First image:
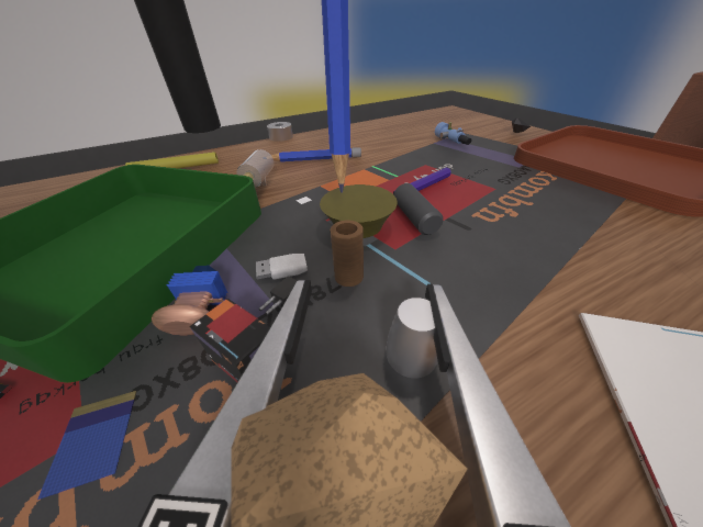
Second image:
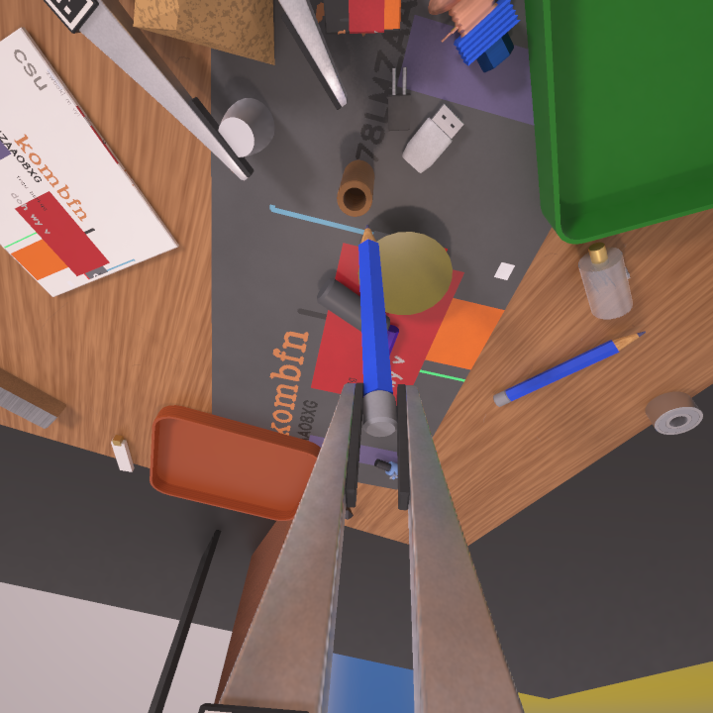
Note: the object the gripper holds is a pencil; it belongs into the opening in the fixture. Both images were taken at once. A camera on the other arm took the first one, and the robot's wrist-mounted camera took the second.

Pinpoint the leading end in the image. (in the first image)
(341, 192)
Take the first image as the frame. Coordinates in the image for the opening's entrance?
(346, 228)
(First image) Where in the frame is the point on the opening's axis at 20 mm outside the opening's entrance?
(344, 194)
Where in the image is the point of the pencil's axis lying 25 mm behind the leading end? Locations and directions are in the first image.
(339, 141)
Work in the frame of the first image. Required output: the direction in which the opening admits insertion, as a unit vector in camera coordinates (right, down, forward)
[0.03, 0.76, 0.65]
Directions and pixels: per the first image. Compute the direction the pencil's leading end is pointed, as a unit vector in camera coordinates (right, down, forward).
[0.02, 0.85, 0.53]
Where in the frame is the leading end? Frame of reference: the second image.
(367, 225)
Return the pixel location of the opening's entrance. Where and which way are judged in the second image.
(354, 199)
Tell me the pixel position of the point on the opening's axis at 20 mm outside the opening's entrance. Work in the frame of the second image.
(351, 214)
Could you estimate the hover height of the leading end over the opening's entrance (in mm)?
16.7
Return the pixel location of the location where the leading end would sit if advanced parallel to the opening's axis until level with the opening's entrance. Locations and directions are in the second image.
(368, 212)
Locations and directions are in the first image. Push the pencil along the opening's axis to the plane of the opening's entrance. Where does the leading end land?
(343, 219)
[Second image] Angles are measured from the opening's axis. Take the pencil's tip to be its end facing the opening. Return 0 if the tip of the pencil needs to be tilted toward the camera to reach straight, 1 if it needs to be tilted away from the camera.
1
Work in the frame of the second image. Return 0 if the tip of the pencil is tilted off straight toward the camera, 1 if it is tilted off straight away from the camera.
0
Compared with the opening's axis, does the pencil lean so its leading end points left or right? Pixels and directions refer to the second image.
Left
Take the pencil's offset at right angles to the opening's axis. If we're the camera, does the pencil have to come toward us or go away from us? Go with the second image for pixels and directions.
toward us
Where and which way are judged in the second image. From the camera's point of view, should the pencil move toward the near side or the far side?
Toward the near side.
